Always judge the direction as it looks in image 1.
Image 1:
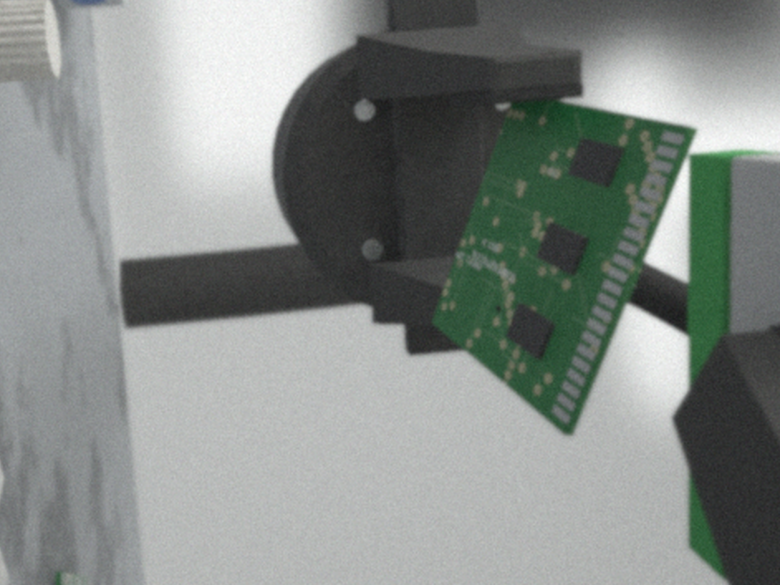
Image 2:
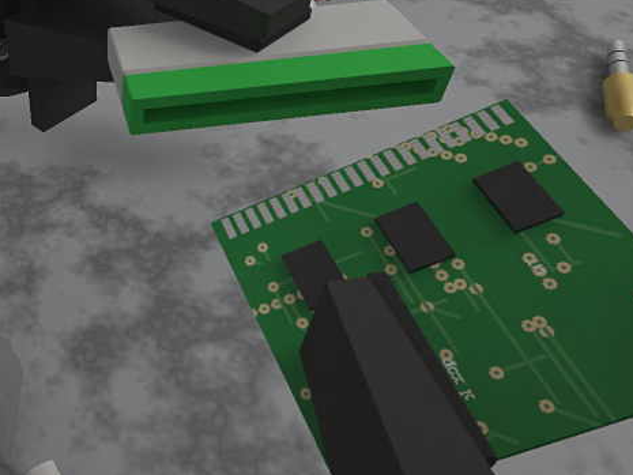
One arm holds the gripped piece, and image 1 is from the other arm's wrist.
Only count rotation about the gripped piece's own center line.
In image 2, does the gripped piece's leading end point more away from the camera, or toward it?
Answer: Away

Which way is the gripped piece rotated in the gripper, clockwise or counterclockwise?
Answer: Clockwise

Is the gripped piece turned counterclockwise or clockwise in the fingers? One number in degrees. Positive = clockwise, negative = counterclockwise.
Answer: 20
